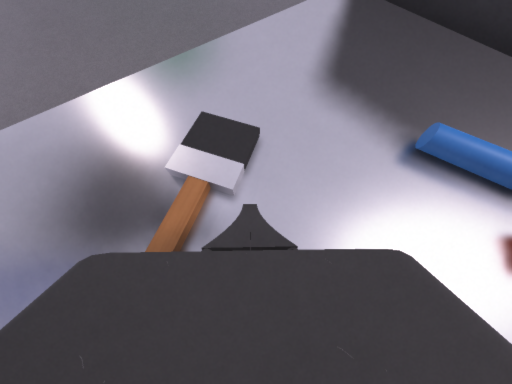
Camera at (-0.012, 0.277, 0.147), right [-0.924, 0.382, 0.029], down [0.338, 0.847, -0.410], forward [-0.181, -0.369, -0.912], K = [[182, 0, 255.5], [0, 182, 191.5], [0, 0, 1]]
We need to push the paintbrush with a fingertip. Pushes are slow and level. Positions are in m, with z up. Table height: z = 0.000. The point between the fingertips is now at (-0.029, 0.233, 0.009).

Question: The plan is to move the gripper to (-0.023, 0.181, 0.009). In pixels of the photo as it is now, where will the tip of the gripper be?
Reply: (221, 160)

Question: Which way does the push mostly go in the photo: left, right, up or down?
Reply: up

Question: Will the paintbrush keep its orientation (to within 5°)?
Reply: No
